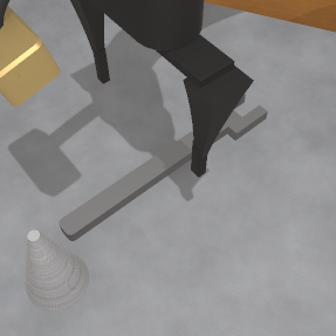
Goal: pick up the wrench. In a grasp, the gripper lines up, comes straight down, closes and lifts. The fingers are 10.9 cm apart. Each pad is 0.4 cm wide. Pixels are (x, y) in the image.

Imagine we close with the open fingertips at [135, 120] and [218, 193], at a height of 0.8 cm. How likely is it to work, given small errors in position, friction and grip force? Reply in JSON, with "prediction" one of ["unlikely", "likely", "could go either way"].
{"prediction": "could go either way"}
